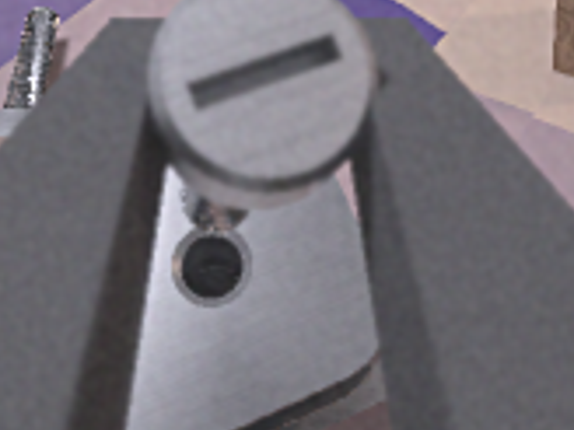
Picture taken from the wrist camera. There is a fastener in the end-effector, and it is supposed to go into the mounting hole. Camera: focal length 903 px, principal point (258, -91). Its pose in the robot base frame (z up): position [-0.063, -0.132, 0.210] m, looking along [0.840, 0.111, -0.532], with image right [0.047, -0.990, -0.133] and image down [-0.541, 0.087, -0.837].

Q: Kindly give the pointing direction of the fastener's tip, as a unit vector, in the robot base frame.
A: [0.48, 0.25, -0.84]
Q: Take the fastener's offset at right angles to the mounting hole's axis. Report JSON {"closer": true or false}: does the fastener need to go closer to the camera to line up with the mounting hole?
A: {"closer": false}
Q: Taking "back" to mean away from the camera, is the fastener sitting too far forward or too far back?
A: too far forward
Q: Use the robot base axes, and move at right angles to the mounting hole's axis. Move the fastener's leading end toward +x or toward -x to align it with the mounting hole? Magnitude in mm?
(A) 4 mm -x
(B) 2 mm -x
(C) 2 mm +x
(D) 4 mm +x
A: D
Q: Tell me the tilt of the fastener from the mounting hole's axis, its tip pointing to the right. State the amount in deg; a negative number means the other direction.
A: -5
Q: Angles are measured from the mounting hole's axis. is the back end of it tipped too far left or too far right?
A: right
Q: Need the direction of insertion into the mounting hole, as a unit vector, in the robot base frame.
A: [0.32, 0.14, -0.94]
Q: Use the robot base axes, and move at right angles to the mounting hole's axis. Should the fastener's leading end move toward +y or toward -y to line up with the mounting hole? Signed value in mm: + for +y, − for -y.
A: 3
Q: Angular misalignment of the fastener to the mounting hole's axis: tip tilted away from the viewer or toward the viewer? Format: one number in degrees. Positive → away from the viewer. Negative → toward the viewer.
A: 12
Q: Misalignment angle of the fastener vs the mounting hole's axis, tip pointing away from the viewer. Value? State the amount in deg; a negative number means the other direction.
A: 12
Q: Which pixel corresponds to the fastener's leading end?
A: (215, 196)
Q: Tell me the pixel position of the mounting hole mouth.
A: (211, 264)
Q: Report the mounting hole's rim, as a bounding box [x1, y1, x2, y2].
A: [180, 232, 243, 297]
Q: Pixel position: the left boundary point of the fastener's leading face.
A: (180, 201)
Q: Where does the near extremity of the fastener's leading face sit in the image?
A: (219, 233)
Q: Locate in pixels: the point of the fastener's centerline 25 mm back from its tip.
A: (228, 164)
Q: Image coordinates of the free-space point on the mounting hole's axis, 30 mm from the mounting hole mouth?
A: (205, 213)
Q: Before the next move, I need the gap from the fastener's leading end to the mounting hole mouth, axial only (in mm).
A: 49
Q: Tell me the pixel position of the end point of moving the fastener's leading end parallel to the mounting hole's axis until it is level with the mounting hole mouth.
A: (224, 285)
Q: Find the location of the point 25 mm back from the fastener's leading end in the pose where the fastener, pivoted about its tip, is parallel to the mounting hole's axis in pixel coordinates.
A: (209, 130)
